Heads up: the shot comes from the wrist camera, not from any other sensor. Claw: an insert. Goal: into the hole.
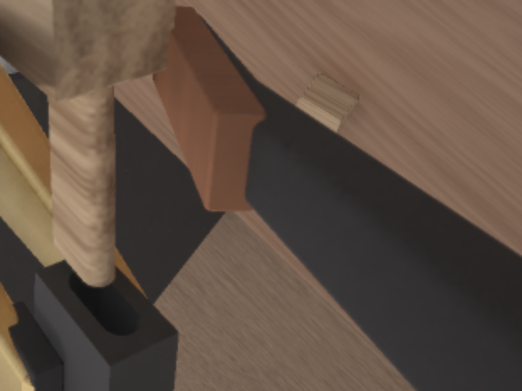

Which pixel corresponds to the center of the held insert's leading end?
(83,258)

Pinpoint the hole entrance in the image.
(103,300)

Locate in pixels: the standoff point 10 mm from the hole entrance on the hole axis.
(105,257)

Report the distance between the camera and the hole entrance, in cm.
15.2 cm

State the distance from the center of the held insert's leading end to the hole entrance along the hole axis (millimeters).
3 mm

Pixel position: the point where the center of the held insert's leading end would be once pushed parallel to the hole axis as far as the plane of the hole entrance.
(82,268)

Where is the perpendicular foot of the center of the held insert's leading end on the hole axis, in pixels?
(103,288)

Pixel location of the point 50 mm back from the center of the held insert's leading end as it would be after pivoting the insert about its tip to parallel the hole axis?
(90,29)

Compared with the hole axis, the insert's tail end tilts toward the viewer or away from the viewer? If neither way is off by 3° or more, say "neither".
neither

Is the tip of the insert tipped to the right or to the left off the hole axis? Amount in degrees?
right, 3°

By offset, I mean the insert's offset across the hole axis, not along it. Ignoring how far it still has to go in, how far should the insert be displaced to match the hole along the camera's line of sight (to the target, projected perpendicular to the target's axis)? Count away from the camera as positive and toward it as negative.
-8 mm

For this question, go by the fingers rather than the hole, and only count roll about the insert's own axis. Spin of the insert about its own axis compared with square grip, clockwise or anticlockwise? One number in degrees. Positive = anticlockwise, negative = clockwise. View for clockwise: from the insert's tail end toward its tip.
28
